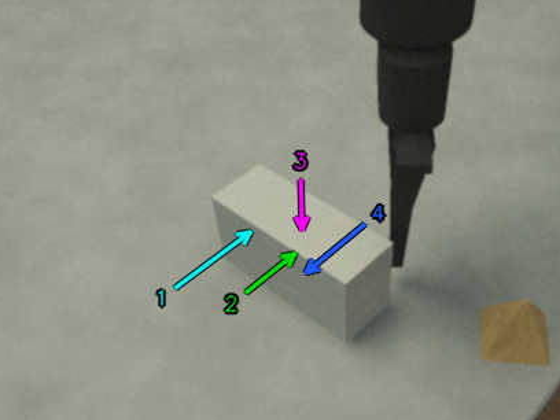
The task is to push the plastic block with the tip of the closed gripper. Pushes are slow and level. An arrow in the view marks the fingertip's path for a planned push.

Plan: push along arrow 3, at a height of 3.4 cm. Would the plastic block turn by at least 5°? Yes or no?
Yes
